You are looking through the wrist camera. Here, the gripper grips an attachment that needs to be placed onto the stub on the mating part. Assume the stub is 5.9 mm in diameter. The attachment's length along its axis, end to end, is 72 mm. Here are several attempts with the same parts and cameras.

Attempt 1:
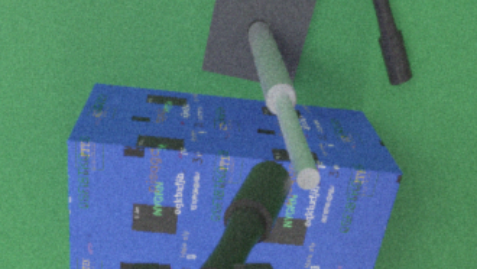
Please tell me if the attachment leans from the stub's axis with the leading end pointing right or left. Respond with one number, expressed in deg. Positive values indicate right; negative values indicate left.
16

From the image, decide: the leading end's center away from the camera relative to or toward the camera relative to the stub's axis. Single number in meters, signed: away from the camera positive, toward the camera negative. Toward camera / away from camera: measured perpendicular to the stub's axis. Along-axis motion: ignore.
-0.0033

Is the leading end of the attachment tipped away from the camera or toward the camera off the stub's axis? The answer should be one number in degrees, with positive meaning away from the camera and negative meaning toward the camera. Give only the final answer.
6

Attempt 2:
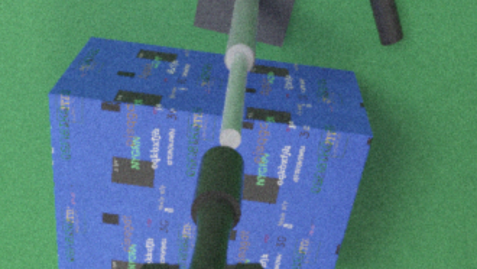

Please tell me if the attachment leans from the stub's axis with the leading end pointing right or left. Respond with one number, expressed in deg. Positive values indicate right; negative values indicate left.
0

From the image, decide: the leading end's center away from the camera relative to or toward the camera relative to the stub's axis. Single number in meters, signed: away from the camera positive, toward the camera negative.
0.0001

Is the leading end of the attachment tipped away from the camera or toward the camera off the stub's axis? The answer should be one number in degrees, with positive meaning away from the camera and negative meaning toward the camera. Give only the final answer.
0

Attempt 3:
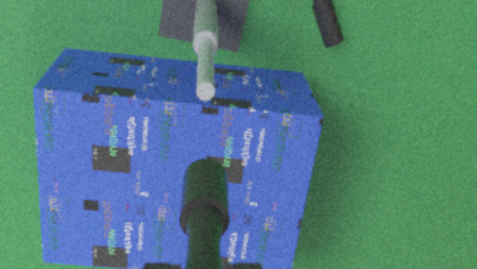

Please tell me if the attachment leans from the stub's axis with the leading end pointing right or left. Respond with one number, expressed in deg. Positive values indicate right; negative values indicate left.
0

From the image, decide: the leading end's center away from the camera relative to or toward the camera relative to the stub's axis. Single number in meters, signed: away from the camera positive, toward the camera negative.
0.0068

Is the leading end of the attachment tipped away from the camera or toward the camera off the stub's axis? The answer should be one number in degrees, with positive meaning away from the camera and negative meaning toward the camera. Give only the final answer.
0
